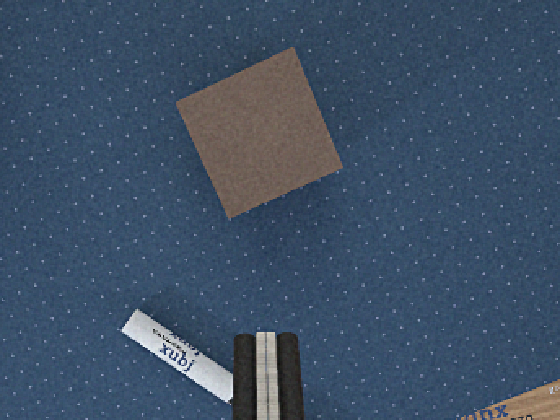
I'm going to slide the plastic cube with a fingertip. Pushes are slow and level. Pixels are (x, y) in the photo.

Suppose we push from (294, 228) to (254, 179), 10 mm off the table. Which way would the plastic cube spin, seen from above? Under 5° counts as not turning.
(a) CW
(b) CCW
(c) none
a
